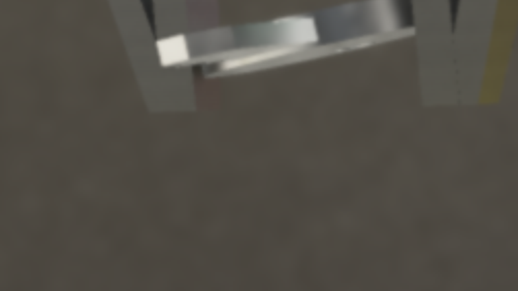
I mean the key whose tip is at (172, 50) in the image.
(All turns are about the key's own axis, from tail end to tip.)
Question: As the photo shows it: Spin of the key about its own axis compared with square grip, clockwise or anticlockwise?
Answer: Anticlockwise
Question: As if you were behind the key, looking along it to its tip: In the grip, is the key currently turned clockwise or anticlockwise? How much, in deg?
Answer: Clockwise, 11°
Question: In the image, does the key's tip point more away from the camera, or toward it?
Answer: Toward
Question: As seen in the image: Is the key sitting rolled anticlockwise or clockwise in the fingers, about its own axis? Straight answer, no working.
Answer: Anticlockwise
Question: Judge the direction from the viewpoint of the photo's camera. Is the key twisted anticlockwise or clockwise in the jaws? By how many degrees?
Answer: Anticlockwise, 11°
